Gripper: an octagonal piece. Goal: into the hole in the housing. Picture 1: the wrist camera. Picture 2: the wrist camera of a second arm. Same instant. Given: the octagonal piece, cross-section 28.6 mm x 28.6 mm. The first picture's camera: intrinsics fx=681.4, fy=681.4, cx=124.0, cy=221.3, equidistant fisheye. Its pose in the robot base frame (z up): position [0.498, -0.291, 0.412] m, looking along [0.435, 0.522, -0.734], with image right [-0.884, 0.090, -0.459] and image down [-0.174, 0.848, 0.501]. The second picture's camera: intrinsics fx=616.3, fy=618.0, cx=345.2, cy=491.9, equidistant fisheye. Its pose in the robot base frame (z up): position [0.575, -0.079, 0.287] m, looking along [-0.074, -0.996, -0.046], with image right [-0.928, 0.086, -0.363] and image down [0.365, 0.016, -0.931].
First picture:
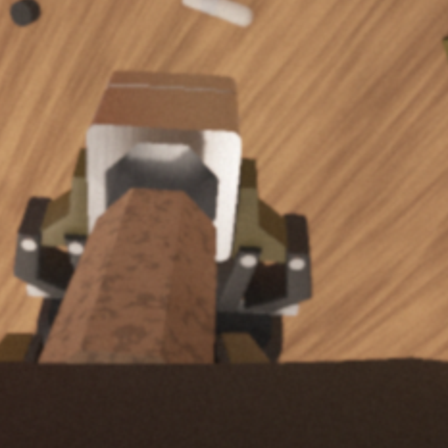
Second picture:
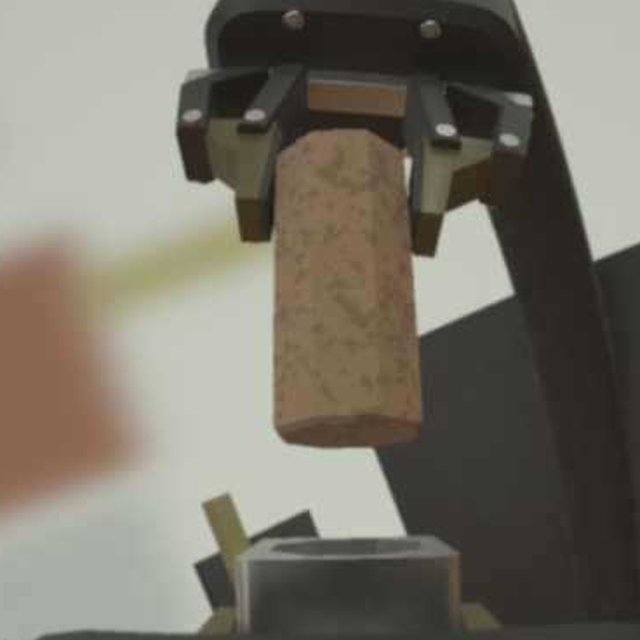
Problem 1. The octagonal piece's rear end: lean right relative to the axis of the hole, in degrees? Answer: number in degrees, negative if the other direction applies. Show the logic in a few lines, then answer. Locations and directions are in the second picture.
Tip at [348, 437]
50 mm back along its center line: [341, 218]
If it were straight, that would be at [344, 205]
The difference has a component of 2.5 px left
At about 4.59 px/mm, that's 2.5 / 4.59 = 0.5 mm
Its rear end leans asin(0.5 / 50) = 1° that way, so its tip points right
Answer: -1

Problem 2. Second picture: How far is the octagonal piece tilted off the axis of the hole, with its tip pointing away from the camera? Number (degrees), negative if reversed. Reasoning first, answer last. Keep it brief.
If it were straight, the octagonal piece would be seen about 94° from end-on
It's seen about 101° from end-on
Its rear end leans 101 - 94 = 7° away from the camera, so its tip points toward the camera
Answer: -7
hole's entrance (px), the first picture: [161, 195]
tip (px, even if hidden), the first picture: [156, 242]
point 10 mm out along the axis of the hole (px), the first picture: [158, 215]
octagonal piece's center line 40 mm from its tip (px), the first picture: [136, 338]
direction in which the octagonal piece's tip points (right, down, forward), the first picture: [0.13, -0.42, 0.90]
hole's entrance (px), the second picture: [348, 546]
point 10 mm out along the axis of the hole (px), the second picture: [347, 496]
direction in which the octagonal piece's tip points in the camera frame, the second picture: [0.03, 0.99, -0.10]
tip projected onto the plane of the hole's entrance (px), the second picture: [350, 546]
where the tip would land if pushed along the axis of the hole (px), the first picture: [163, 197]
